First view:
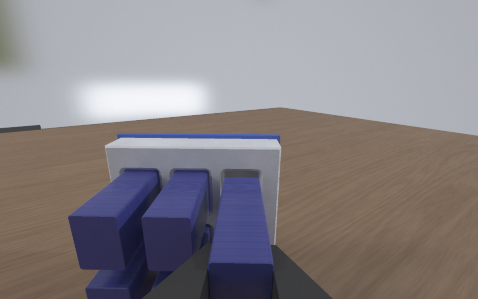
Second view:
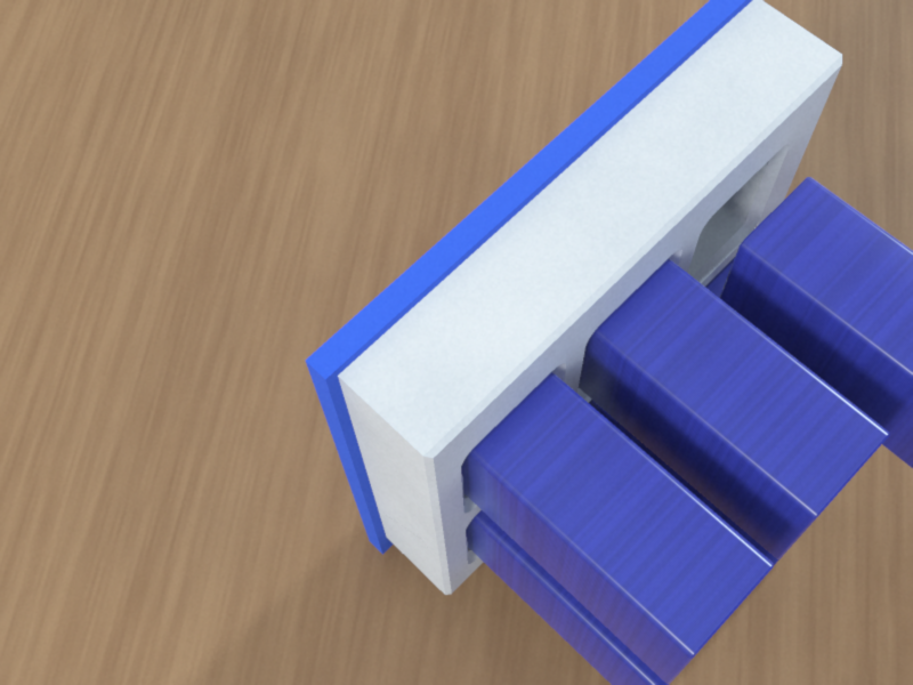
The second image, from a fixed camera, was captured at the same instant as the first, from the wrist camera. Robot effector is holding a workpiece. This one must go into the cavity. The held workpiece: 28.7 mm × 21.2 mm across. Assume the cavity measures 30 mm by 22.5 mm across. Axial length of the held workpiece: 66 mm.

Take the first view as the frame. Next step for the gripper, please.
It's lined up and straight, so push it straight in.
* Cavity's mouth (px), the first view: (241, 193)
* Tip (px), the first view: (241, 199)
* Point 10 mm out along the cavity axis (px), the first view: (241, 201)
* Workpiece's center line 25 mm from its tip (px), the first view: (241, 223)
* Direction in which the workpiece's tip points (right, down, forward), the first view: [0.02, -0.29, 0.96]
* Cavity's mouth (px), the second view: (731, 226)
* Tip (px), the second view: (759, 246)
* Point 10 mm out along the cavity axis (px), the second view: (771, 257)
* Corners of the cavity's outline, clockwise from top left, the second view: (708, 223), (784, 149), (752, 229), (683, 297)
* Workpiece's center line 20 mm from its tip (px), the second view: (842, 309)
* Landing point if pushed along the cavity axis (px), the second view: (732, 225)
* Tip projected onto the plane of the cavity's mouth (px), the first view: (241, 193)
